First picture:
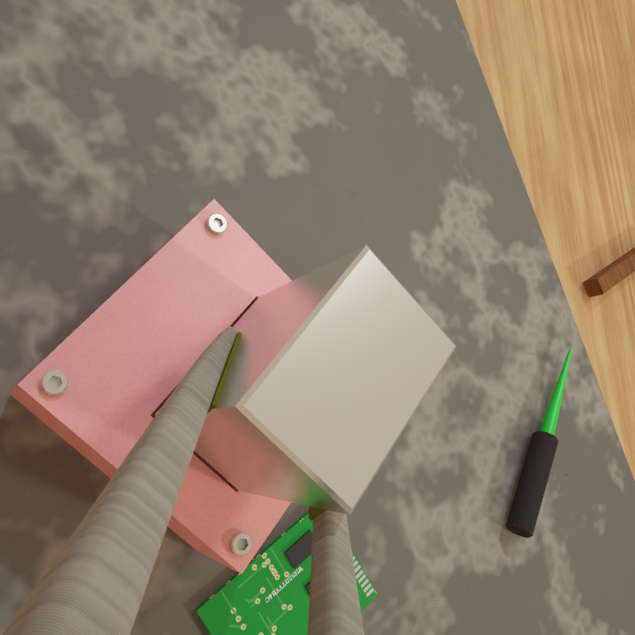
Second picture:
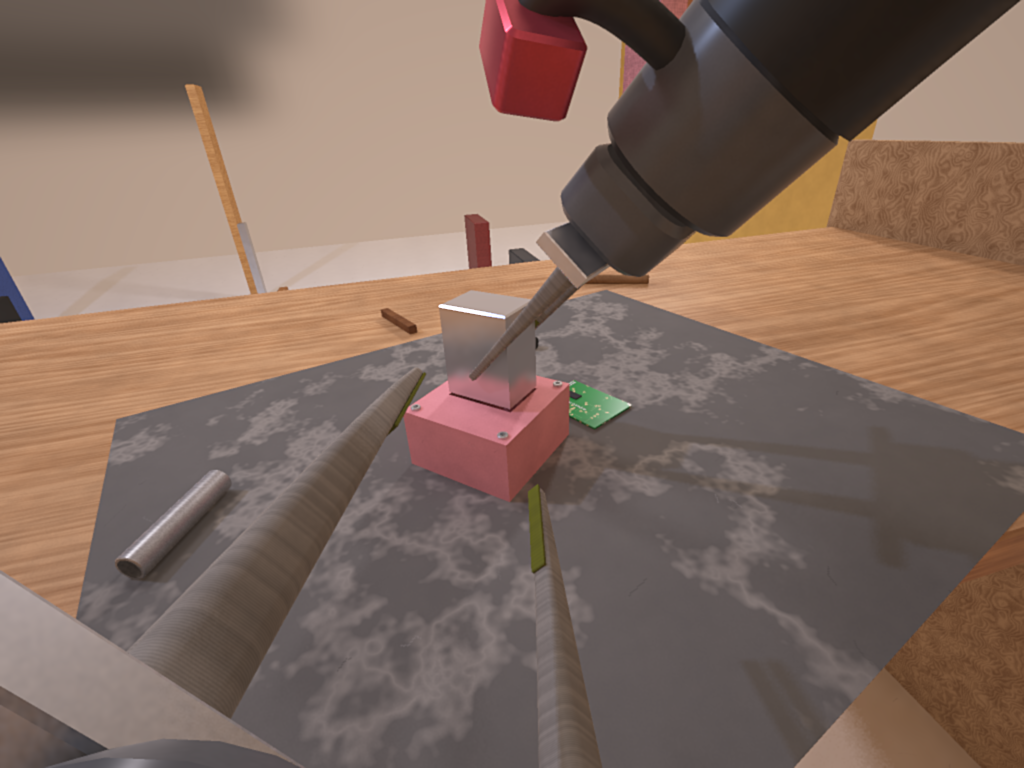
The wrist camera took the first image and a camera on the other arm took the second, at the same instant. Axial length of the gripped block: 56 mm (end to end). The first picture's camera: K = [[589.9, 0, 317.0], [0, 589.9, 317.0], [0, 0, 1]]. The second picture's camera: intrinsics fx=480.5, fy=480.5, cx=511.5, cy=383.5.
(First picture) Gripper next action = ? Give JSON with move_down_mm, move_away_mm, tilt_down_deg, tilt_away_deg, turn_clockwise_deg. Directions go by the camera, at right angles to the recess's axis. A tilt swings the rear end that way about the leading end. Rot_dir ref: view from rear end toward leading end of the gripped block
{"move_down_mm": 0.0, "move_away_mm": 0.1, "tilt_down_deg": 0, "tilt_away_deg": 0, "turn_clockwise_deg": 0}
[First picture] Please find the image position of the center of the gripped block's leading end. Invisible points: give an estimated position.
(248, 390)
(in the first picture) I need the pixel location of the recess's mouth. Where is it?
(247, 390)
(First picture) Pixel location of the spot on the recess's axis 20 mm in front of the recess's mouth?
(278, 385)
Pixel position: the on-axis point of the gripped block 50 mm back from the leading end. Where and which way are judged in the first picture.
(344, 374)
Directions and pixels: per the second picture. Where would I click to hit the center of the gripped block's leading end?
(493, 390)
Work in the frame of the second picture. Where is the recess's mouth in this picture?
(493, 391)
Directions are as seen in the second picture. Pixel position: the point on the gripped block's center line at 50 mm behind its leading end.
(487, 312)
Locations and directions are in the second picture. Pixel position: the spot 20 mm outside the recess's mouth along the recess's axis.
(490, 362)
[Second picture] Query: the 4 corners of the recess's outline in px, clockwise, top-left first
(448, 394), (478, 373), (537, 388), (510, 412)
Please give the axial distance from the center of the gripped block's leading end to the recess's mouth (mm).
1.1 mm
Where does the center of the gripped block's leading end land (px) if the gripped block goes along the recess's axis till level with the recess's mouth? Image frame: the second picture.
(493, 391)
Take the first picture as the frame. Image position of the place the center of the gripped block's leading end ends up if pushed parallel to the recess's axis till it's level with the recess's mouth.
(246, 390)
